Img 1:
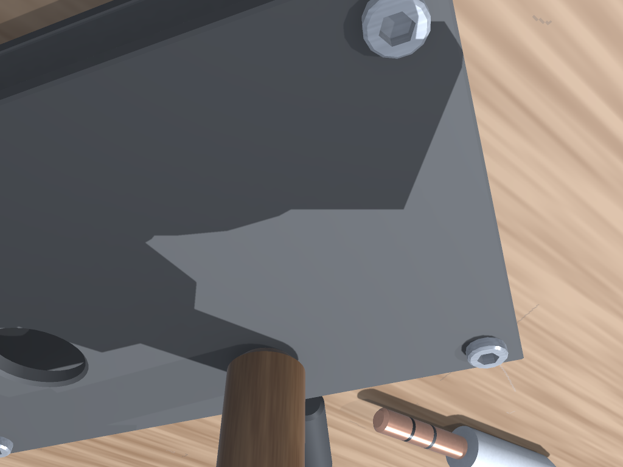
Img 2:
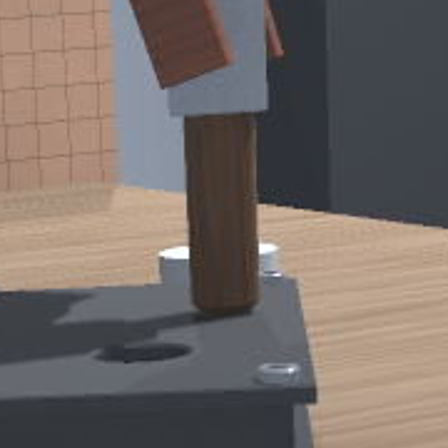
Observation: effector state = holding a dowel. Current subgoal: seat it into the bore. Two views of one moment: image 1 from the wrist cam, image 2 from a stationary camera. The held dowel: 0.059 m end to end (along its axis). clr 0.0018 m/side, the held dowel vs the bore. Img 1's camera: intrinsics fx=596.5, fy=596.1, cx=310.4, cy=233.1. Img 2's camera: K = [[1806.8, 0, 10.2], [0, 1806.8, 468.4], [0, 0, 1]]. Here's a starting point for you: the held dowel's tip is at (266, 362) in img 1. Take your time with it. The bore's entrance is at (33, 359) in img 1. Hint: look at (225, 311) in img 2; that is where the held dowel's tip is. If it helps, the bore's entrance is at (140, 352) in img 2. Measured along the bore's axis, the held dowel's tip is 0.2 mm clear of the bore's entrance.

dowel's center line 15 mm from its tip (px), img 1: (261, 450)
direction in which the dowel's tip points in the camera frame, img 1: [0.00, -0.71, 0.70]
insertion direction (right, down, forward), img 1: [0.00, -0.71, 0.70]
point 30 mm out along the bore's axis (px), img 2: (131, 171)
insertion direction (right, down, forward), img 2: [0.07, 0.97, 0.24]
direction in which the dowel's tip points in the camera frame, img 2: [0.07, 0.97, 0.24]
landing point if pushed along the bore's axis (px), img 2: (225, 312)
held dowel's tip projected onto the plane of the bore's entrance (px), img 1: (267, 361)
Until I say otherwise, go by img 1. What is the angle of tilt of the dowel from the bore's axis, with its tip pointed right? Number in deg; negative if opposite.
0
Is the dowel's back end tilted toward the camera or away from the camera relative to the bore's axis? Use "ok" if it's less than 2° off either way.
ok
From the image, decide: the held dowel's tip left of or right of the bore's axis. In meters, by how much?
right, 0.0368 m
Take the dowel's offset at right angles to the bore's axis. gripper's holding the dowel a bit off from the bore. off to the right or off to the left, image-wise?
to the right
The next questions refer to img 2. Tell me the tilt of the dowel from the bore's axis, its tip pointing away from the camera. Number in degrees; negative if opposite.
0
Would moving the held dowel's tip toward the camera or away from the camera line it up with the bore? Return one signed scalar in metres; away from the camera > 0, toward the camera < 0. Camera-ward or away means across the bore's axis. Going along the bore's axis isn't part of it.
-0.0352
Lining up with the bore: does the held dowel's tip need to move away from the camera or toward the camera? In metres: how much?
toward, 0.0352 m
